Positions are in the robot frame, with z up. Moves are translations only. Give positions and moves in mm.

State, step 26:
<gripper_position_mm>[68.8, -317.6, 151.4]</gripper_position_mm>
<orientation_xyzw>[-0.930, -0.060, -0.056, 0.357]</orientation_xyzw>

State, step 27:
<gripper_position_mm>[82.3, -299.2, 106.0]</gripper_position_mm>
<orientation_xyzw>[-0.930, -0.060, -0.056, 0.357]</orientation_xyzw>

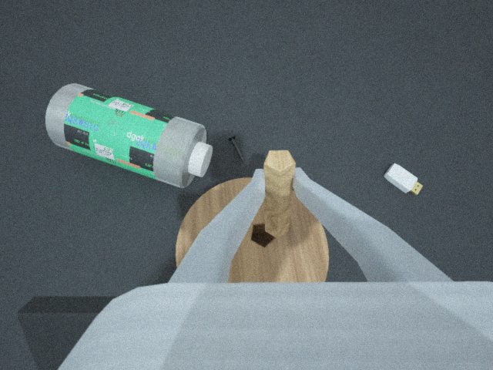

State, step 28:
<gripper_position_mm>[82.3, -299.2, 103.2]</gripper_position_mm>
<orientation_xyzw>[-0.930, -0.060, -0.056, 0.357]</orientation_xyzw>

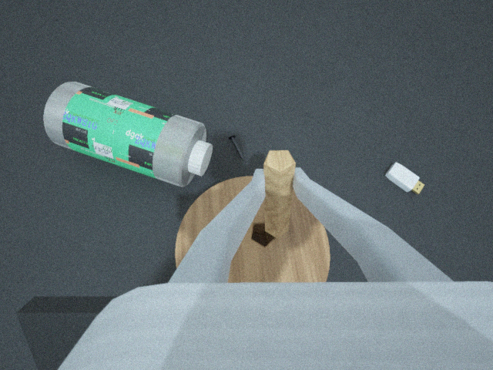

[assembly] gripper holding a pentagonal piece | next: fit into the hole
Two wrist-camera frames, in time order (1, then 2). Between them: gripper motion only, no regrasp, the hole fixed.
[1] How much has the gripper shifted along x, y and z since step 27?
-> [0.0, 0.0, -2.8]

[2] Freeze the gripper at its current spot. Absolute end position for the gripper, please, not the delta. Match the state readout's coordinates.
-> [82.3, -299.2, 103.2]
